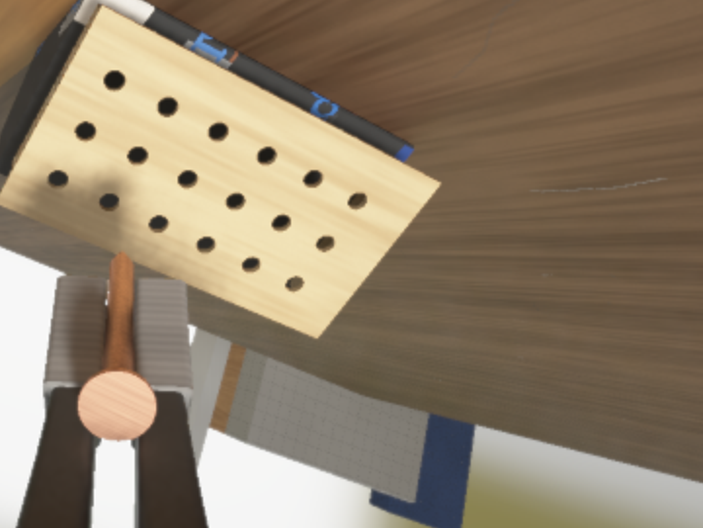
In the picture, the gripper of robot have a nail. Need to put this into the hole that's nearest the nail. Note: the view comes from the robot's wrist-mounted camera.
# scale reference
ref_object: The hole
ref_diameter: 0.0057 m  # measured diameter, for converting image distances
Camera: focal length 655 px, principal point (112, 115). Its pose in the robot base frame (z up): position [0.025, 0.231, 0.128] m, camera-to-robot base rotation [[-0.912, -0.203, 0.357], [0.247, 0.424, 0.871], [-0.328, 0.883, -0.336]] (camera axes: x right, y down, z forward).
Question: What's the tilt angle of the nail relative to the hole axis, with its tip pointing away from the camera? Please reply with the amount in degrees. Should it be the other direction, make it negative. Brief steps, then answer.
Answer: If it were straight, the nail would be seen about 35° from end-on
It's seen about 23° from end-on
Its back end leans 35 - 23 = 12° towards the camera, so its tip points away from the camera
Final answer: 12
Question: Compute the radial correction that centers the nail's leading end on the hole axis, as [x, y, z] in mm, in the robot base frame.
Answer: [1.2, -0.4, 0.5]
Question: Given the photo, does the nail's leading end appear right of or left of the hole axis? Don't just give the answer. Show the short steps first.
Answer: Tip at (122, 252), hole at (109, 202)
Gap along the axis ≈ 23.5 mm
Pushed straight in, it lands at (114, 202)
Its miss has a component of 4.8 px right
Scale that way ≈ 3.69 px/mm
Offset = 4.8 / 3.69 = 1.3 mm
Final answer: right
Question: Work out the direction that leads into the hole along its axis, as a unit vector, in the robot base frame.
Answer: [0.48, 0.62, -0.62]
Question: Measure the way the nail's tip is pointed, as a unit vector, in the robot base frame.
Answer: [0.36, 0.78, -0.51]
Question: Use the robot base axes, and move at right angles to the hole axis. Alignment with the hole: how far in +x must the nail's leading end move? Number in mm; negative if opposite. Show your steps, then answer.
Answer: Move right ≈ -1.3 mm, along [-0.86, 0.20, -0.46]
Move away from the camera ≈ -0.2 mm, along [-0.16, 0.76, 0.63]
x: -1.3 × -0.86 + -0.2 × -0.16 = 1.2 mm
Final answer: 1.2
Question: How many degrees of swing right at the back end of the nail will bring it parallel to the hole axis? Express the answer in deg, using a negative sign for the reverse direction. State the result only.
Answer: 4
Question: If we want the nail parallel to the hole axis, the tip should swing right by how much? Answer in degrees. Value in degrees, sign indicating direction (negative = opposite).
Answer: -4
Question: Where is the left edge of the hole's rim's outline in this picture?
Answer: (99, 203)
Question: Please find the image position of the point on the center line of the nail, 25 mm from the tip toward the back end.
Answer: (120, 301)
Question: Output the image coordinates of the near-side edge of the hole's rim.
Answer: (108, 193)
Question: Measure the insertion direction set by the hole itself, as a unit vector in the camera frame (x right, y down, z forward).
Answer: [-0.08, -0.38, 0.92]
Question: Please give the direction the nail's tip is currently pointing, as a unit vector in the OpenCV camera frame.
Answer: [0.03, -0.19, 0.98]
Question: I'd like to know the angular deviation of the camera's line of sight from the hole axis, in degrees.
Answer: 30
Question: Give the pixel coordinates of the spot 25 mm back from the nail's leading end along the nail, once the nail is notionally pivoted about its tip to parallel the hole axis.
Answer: (133, 323)
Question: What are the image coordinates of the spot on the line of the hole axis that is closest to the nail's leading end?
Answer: (116, 252)
